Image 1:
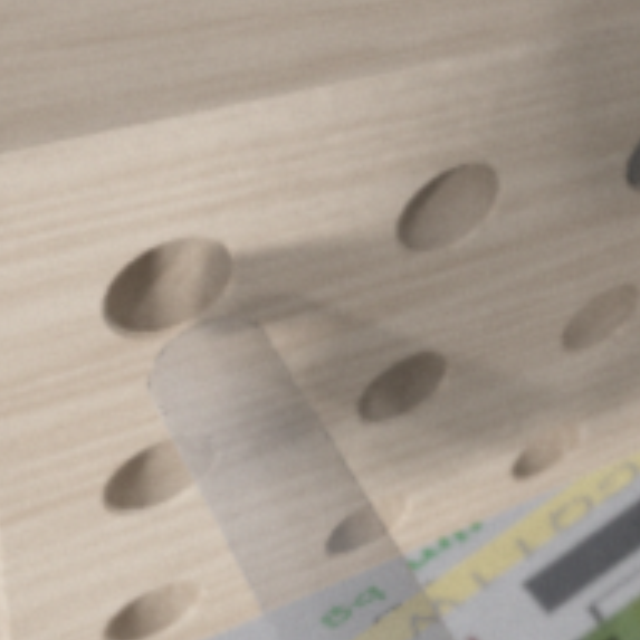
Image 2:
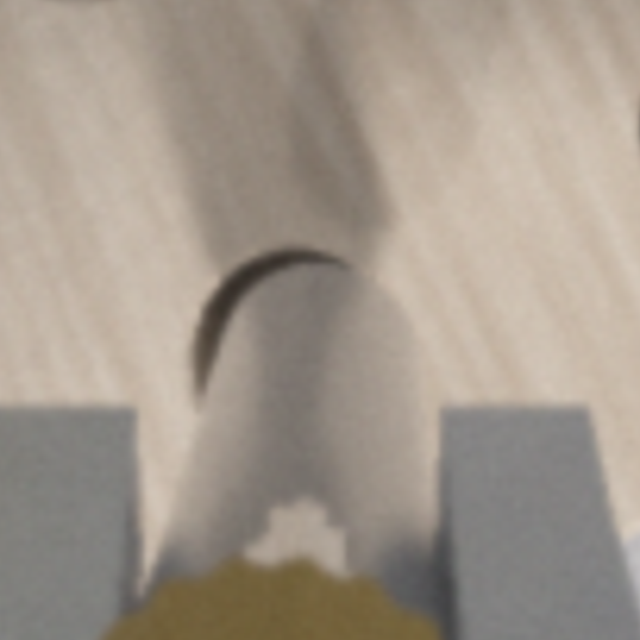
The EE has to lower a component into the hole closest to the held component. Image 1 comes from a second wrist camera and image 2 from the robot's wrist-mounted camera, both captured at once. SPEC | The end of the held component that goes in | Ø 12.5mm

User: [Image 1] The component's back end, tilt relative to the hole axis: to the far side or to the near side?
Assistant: Near side
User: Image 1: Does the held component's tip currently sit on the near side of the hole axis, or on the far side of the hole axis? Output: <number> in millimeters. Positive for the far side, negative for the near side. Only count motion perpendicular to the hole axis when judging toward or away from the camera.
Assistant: 1.8
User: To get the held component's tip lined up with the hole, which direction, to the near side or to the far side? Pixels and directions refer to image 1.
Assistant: Near side
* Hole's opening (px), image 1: [172, 289]
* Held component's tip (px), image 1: [205, 358]
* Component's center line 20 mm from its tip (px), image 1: [294, 514]
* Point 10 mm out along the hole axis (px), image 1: [212, 361]
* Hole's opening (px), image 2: [294, 356]
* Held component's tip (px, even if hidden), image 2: [320, 365]
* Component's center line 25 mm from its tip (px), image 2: [309, 469]
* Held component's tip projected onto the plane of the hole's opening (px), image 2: [318, 341]
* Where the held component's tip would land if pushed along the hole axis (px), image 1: [173, 300]
